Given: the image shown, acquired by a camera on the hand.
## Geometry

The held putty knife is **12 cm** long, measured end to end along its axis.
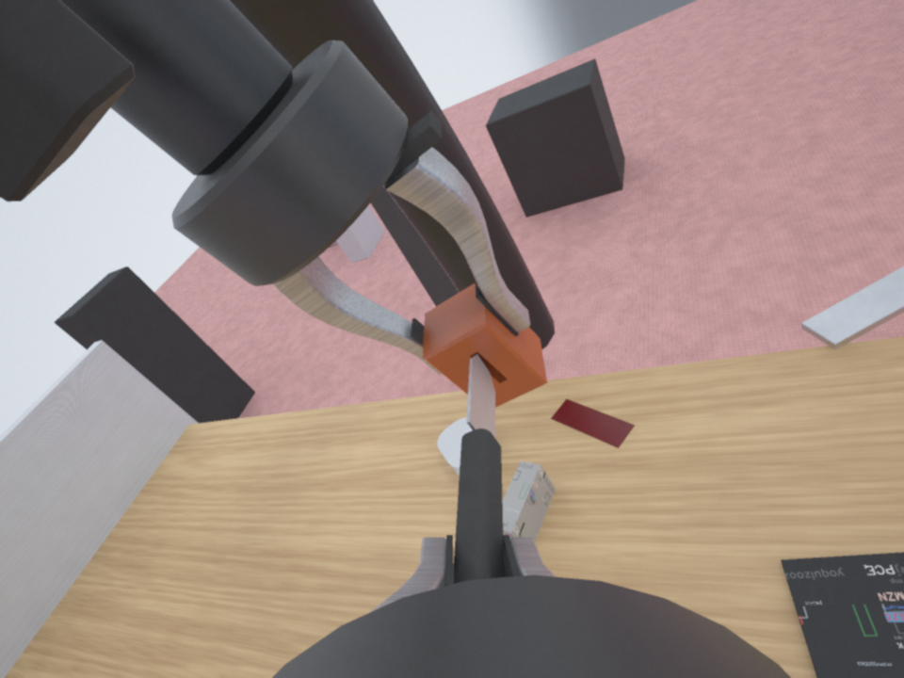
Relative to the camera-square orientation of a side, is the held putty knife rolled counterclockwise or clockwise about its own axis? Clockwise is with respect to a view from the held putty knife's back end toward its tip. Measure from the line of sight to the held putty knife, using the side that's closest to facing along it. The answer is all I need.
Counterclockwise
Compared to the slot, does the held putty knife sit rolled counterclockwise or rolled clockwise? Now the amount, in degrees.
Clockwise, 8°
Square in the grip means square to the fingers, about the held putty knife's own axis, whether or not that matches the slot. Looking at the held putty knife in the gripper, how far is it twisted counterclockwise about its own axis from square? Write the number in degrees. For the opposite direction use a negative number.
+31
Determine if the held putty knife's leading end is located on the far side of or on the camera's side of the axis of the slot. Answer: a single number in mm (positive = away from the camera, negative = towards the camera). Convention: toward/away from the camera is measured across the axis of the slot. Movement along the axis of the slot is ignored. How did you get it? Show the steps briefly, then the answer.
Tip at (482, 363), slot at (489, 368)
Gap along the axis ≈ 1.2 mm
Pushed straight in, it lands at (482, 361)
Its miss has a component of 6.5 px towards the camera
Scale that way ≈ 1.57 px/mm
Offset = 6.5 / 1.57 = 4.1 mm
Final answer: -4.1
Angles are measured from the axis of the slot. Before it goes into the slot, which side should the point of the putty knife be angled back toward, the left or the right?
It should be angled back toward the left.
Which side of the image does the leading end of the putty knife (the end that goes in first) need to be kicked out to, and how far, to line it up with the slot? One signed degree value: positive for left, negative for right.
3°
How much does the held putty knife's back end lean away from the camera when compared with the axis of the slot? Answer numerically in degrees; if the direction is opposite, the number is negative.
-10
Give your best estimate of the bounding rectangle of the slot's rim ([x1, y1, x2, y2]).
[469, 351, 508, 383]
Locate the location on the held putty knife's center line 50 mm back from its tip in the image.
(481, 451)
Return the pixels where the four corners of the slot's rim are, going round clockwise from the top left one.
(469, 356), (477, 351), (508, 379), (500, 383)
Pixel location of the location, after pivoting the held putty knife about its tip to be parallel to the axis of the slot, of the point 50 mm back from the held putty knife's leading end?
(489, 466)
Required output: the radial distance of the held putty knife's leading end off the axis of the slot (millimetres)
4.9 mm
